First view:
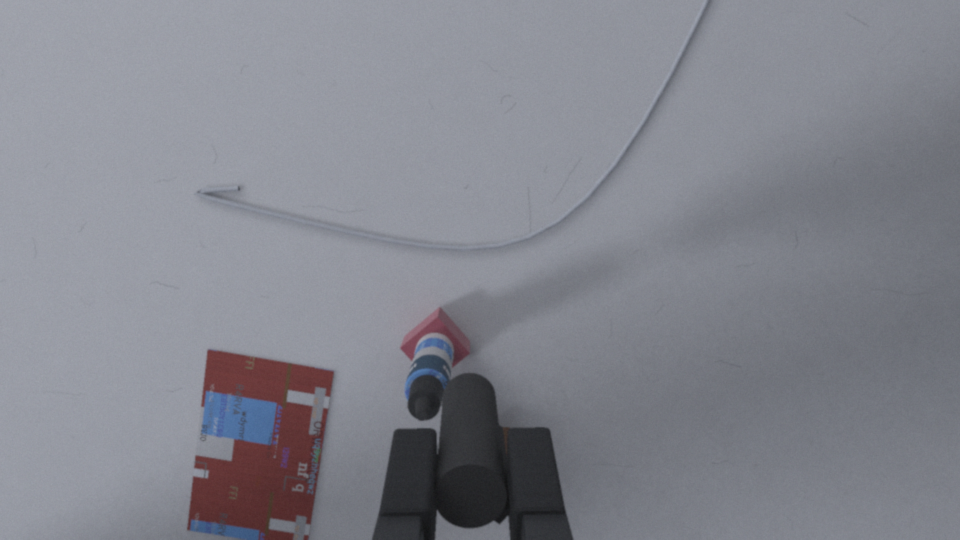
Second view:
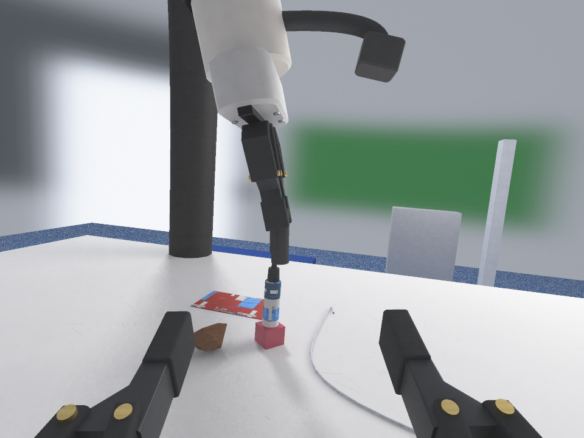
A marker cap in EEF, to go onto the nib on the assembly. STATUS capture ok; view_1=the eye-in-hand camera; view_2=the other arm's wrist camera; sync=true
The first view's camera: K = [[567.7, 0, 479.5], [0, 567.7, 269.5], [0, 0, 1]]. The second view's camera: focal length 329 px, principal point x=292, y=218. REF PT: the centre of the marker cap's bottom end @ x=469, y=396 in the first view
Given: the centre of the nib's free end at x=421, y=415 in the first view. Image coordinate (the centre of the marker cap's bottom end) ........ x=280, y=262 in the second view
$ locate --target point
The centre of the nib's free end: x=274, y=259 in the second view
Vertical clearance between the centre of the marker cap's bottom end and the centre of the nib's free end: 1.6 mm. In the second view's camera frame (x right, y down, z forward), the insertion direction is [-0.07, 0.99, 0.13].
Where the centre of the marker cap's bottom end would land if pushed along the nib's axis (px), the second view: x=280, y=264
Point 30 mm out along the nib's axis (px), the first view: x=410, y=468
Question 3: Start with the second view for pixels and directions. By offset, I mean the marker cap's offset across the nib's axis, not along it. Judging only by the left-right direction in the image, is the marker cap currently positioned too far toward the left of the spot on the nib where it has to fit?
No
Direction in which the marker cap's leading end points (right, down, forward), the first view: [-0.02, -0.23, 0.97]
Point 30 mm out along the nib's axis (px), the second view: x=276, y=226
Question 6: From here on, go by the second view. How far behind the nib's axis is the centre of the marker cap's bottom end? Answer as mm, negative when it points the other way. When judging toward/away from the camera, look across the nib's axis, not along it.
-14.5
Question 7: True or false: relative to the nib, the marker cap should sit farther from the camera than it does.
True
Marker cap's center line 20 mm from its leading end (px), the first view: x=469, y=432
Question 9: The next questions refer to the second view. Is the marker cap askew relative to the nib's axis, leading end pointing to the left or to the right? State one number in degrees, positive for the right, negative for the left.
+4
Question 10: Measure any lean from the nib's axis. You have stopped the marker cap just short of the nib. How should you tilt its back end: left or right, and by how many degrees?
Right, 4°
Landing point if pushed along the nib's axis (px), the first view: x=469, y=394
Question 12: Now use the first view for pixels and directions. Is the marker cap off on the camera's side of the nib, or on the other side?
the camera's side
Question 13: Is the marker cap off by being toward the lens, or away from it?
Toward the lens, 7.9 mm.
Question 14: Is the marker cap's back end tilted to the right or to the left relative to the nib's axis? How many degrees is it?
Right, 1°
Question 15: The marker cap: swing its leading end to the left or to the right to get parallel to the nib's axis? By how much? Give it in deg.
Right, 1°
